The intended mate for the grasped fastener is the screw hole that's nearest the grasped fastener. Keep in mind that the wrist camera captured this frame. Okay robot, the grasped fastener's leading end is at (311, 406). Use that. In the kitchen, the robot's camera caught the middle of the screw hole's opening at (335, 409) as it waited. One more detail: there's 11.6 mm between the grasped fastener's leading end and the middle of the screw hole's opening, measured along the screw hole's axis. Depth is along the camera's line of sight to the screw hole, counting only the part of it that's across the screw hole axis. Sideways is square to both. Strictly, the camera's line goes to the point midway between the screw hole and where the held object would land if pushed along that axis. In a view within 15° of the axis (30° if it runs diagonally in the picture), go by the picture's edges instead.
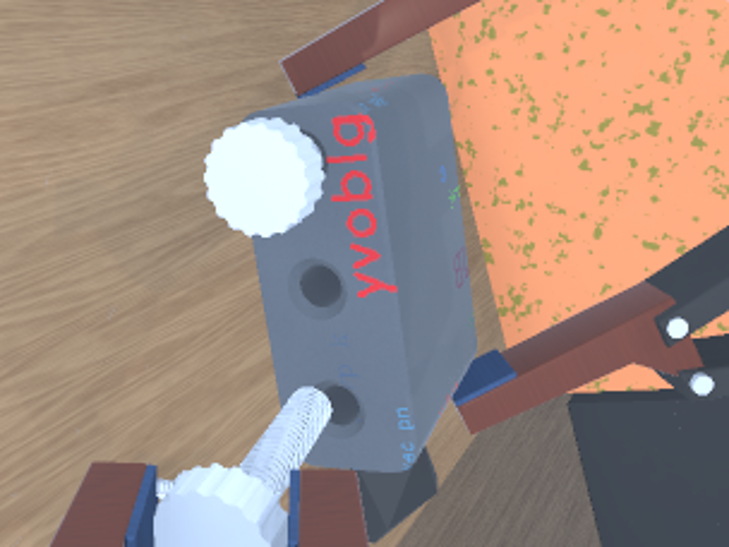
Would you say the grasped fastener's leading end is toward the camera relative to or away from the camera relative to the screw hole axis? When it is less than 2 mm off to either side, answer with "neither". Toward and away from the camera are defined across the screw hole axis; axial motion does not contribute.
Toward
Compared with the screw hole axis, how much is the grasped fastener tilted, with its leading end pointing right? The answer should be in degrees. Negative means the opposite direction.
-4
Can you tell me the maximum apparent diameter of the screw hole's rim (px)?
45 px
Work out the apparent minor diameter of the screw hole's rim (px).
36 px
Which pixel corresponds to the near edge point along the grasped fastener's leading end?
(323, 392)
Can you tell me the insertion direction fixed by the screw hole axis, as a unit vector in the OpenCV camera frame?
[0.41, -0.24, 0.88]
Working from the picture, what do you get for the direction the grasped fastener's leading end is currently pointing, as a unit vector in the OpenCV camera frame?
[0.35, -0.28, 0.89]
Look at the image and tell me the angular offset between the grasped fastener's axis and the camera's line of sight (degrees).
36°
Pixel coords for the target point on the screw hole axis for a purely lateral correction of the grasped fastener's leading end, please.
(311, 439)
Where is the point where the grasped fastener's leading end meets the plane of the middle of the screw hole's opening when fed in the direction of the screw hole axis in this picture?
(335, 378)
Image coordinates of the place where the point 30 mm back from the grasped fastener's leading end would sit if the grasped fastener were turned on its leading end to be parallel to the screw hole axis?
(230, 497)
